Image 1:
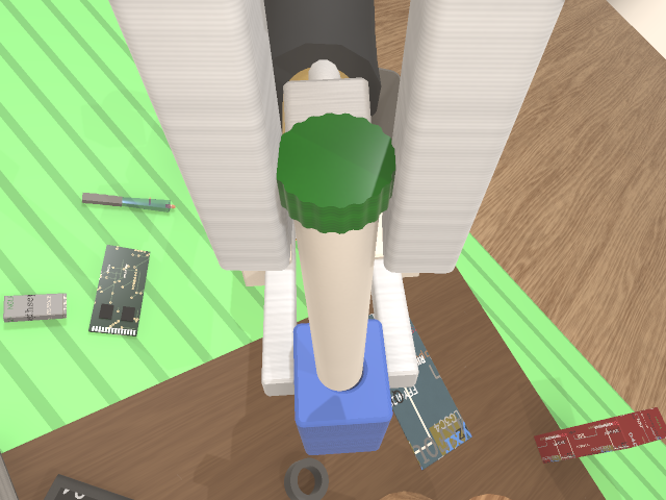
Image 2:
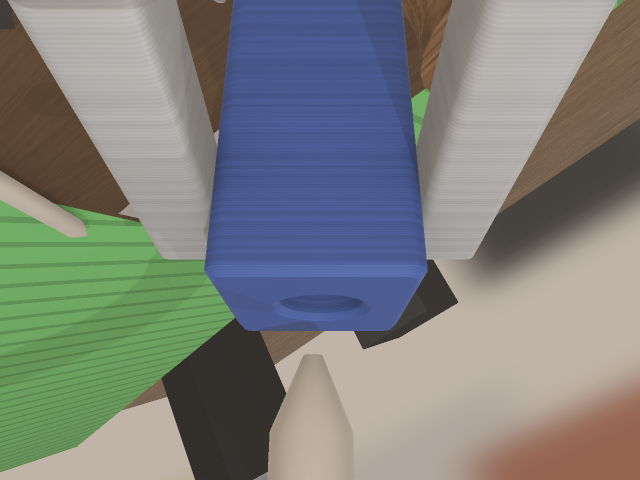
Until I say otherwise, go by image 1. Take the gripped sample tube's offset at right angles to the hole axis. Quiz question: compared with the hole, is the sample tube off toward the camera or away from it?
Toward it
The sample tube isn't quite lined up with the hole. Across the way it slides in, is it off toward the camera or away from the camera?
toward
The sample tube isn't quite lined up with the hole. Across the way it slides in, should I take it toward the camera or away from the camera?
away
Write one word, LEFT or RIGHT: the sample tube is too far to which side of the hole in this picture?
LEFT
